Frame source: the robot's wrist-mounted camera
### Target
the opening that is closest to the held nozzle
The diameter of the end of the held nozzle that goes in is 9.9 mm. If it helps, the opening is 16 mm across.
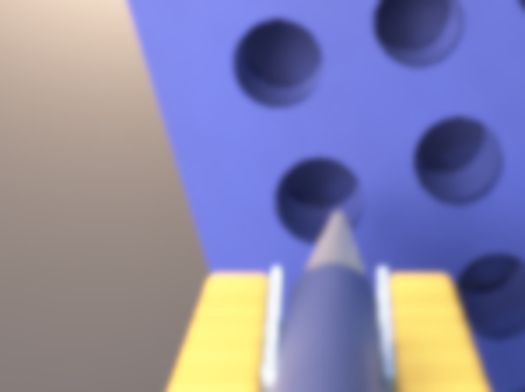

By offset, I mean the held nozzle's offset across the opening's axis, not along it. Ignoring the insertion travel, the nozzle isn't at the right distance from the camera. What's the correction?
Move it farther from the camera.
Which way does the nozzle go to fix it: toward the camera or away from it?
Away from the camera, 1.6 mm.
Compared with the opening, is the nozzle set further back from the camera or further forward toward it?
Further forward
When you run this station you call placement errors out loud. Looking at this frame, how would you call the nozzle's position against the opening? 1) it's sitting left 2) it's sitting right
2
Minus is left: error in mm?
3.4 mm
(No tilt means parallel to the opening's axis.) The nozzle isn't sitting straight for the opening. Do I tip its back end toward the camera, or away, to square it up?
Away
